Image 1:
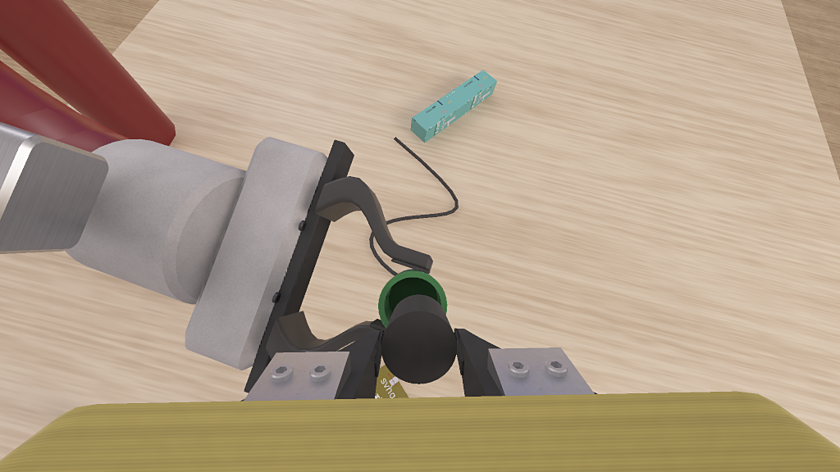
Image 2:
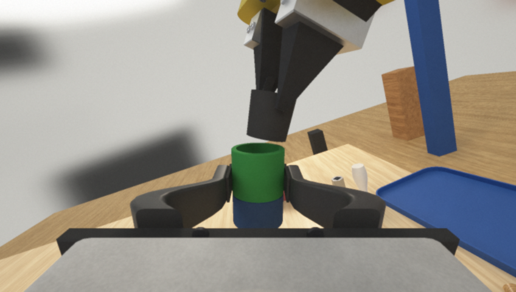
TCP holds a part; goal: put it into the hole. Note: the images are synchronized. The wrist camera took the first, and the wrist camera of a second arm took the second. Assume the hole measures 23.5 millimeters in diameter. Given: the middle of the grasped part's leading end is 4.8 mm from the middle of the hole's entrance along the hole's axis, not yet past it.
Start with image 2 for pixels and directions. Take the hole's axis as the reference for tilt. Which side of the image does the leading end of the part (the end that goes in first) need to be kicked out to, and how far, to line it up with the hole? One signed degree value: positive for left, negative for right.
-10°

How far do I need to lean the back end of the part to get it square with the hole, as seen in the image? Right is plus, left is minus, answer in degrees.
-10°

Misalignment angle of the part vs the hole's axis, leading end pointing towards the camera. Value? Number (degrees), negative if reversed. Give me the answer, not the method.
3

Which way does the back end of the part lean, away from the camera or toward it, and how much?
Away from the camera, 3 degrees.

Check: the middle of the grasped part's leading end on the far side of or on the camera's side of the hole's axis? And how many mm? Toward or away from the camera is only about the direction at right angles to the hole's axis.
far side, 4.0 mm

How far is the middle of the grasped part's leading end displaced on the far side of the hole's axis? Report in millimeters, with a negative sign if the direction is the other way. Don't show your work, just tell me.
4.0

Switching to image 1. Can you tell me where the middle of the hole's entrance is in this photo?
(412, 305)

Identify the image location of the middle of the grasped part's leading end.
(418, 321)

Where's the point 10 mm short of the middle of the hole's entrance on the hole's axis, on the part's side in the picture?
(412, 309)

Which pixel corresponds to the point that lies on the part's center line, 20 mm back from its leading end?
(419, 343)

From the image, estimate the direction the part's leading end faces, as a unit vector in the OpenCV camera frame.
[-0.01, -0.10, 0.99]

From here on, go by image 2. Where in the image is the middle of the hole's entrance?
(258, 147)

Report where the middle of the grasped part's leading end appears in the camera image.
(266, 137)

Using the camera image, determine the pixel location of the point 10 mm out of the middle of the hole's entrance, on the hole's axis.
(258, 129)

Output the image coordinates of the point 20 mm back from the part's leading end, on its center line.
(272, 100)

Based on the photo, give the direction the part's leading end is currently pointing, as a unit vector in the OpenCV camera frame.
[-0.17, 0.97, 0.17]

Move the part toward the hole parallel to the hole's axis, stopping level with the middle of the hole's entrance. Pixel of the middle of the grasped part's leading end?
(266, 146)

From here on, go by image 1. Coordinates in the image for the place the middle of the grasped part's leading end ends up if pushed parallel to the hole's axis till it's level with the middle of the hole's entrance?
(418, 319)

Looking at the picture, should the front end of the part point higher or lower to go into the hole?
lower

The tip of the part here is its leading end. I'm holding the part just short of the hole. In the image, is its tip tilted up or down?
Up
